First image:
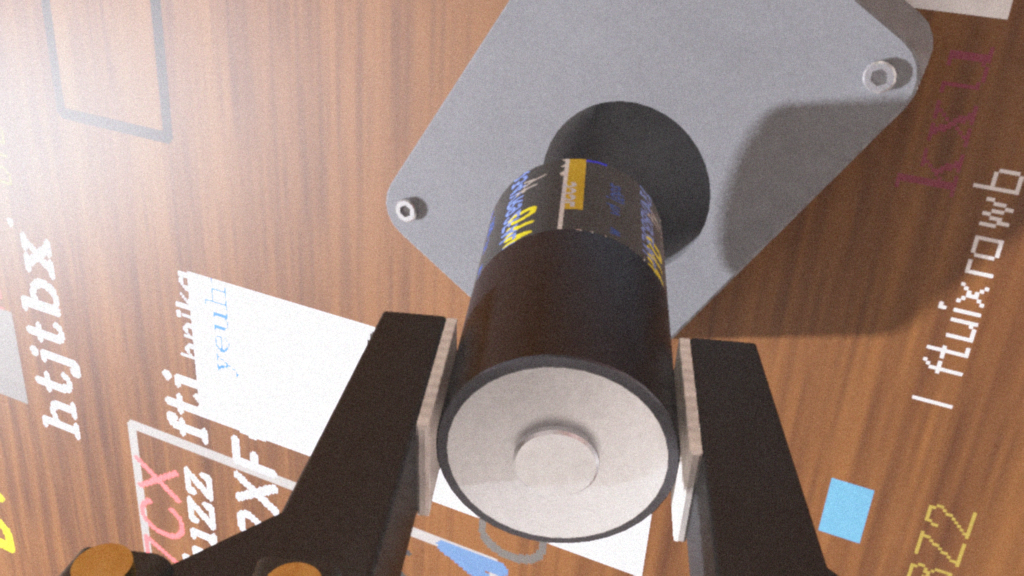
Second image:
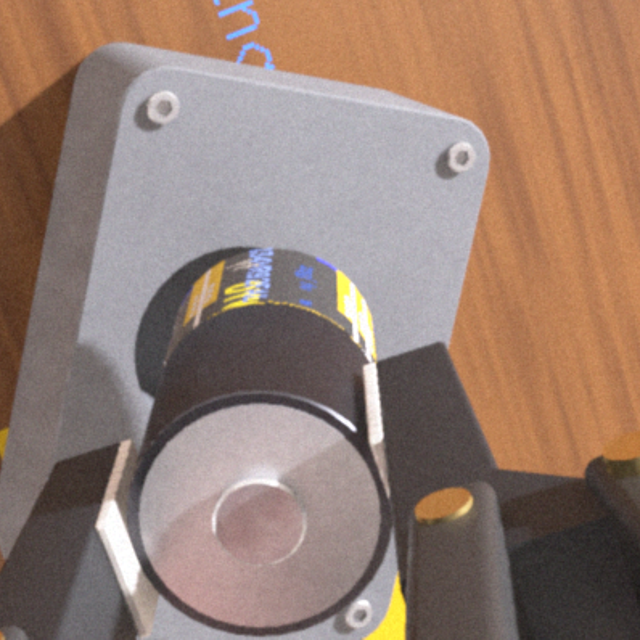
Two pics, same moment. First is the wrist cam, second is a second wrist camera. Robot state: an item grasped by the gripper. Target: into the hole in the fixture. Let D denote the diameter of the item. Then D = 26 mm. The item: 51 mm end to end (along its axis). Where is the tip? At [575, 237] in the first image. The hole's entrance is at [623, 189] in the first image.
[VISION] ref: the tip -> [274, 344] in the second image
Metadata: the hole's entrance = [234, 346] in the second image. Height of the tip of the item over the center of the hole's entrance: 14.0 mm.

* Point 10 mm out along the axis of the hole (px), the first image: [601, 208]
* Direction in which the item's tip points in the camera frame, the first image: [0.10, -0.51, 0.85]
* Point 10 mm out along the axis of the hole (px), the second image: [258, 369]
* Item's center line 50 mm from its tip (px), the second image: [259, 518]
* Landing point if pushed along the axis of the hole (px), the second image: [240, 314]
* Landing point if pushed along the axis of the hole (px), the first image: [607, 210]
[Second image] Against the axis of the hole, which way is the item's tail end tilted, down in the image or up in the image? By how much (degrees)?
Down, 1 degree
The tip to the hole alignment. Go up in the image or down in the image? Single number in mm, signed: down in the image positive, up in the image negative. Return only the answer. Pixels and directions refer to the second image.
5
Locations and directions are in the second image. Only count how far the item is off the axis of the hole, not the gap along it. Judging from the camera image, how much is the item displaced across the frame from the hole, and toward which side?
1 mm toward the right
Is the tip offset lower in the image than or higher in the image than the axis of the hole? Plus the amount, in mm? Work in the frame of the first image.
Lower, 4 mm
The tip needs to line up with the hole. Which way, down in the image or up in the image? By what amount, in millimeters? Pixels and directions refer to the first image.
Up, 4 mm
